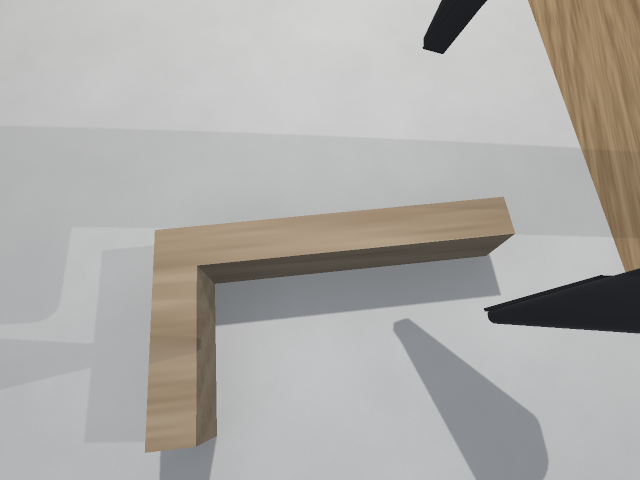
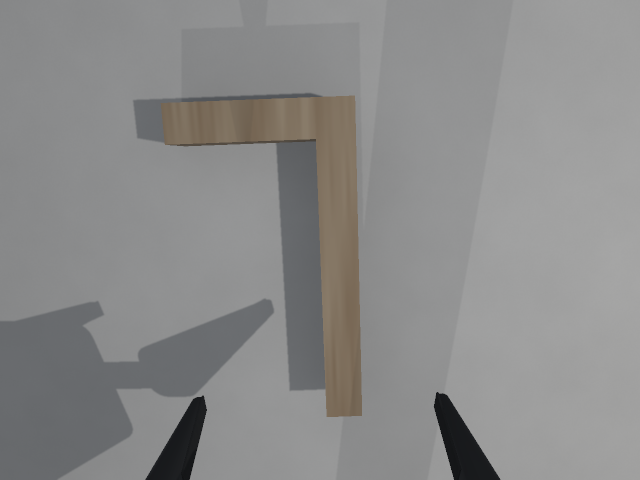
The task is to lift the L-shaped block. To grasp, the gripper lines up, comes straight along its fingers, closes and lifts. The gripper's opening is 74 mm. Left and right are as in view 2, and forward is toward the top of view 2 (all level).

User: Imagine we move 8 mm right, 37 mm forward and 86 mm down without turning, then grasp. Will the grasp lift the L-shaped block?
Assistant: Yes.
